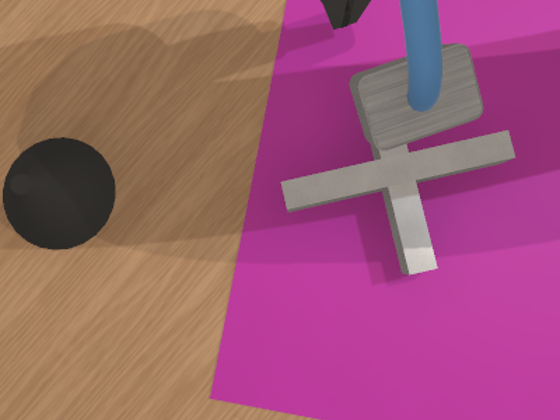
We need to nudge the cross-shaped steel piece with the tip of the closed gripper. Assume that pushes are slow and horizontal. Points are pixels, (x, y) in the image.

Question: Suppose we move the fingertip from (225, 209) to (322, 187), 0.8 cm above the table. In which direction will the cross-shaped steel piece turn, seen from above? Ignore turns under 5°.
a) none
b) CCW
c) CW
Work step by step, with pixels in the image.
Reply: In the image, it goes mostly right.
The center of mass is at (394, 172).
The push's line passes through the center of mass.
Pushing right, through the center of mass, slides it with almost no turn.
Answer: a
